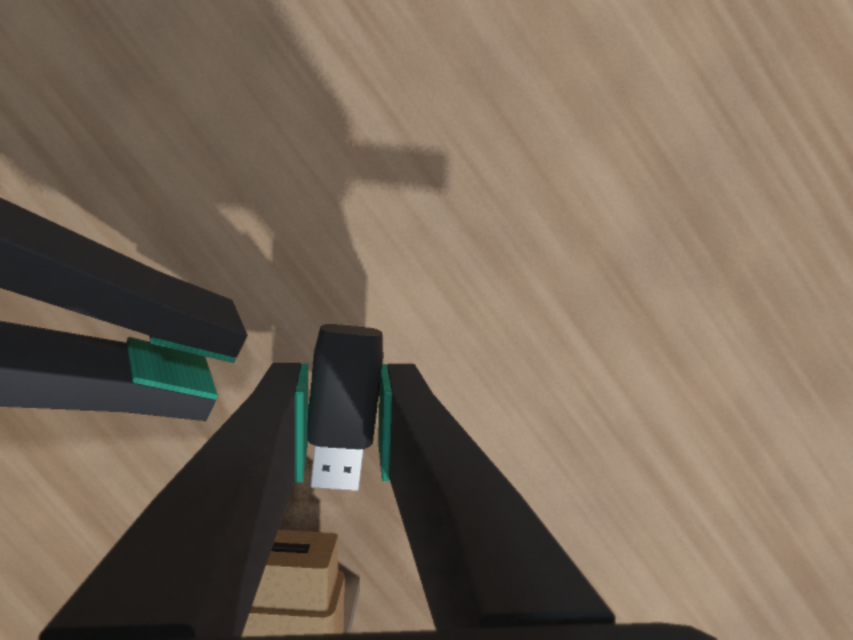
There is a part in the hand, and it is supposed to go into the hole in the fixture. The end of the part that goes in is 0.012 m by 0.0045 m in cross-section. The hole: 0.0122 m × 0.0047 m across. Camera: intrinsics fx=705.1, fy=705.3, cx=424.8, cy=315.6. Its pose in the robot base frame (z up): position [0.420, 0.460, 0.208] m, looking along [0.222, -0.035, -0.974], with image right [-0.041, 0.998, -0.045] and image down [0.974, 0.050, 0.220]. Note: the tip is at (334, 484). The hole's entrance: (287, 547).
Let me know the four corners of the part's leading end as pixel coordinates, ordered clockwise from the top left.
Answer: (311, 478), (358, 482), (358, 491), (310, 487)

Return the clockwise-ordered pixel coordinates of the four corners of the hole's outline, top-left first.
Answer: (267, 541), (310, 544), (307, 553), (262, 550)

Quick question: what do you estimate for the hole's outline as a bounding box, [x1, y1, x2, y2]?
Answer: [262, 541, 310, 553]

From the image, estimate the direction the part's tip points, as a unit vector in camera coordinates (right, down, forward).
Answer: [-0.13, 0.96, 0.26]

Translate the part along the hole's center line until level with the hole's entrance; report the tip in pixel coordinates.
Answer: (333, 569)

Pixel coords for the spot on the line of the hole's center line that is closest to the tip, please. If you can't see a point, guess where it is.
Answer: (286, 466)

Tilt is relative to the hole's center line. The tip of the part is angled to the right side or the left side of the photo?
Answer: It is angled to the left side.

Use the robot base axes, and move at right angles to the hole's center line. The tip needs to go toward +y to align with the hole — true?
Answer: no

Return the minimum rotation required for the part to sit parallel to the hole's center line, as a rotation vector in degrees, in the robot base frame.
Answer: [0, -2, 5]

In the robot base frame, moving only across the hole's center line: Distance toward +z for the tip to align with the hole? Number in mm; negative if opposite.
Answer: -9

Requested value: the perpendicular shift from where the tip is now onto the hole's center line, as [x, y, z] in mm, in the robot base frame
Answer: [0.0, -14.4, -9.0]

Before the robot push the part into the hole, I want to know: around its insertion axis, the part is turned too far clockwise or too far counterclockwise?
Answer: Too far counterclockwise

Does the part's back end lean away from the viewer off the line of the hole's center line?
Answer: no

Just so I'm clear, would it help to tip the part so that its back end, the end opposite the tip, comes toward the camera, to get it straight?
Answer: No

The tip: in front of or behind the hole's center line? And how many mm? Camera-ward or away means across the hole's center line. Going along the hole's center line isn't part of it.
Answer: 12 mm in front

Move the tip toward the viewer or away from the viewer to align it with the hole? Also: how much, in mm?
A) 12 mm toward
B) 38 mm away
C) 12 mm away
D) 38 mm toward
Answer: C

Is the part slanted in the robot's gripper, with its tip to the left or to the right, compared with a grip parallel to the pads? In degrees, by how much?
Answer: 5 degrees left

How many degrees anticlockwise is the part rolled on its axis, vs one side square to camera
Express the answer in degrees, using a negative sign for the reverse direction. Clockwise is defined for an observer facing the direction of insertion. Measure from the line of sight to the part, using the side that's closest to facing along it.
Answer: 2

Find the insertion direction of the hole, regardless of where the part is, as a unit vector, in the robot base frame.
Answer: [1.00, 0.00, 0.00]
